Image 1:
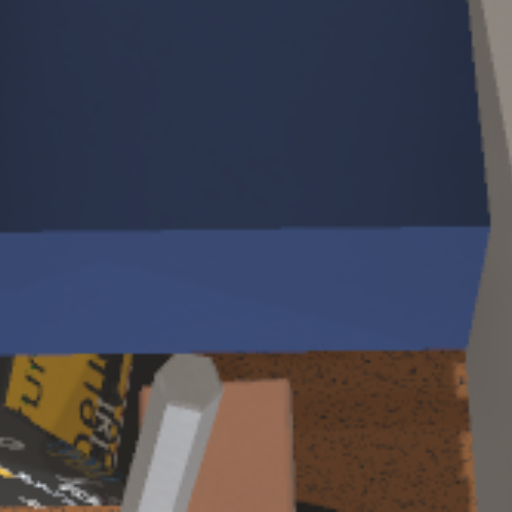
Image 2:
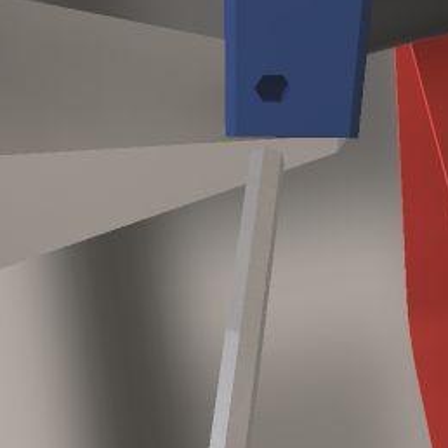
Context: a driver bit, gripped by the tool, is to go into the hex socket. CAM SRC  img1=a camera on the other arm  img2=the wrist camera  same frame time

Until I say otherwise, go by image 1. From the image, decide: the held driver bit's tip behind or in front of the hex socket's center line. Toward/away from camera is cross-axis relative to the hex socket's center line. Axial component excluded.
In front
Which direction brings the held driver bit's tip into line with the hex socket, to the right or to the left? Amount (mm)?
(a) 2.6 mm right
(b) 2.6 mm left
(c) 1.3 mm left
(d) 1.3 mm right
c
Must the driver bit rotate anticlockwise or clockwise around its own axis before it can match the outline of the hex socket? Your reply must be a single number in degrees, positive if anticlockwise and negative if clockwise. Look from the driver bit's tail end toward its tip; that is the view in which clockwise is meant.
20
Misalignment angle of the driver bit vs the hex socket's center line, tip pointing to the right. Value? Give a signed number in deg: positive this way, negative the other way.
10
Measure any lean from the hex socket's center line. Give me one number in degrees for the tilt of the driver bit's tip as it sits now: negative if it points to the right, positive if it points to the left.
-10°
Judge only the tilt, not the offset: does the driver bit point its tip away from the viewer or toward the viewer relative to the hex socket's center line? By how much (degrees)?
Away, 4 degrees
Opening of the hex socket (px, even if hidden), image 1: (162, 258)
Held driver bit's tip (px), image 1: (190, 379)
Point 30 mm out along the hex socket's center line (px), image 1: (175, 457)
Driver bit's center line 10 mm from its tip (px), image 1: (169, 452)
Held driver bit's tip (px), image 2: (267, 157)
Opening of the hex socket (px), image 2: (272, 88)
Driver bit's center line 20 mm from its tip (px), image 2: (250, 289)
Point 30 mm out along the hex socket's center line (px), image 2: (271, 246)
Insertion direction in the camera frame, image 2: [0.04, -0.78, 0.63]
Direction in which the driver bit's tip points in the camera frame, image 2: [0.13, -0.86, 0.49]
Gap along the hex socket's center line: 15.7 mm
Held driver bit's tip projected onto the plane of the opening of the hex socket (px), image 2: (268, 80)
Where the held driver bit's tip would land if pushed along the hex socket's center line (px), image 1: (184, 267)
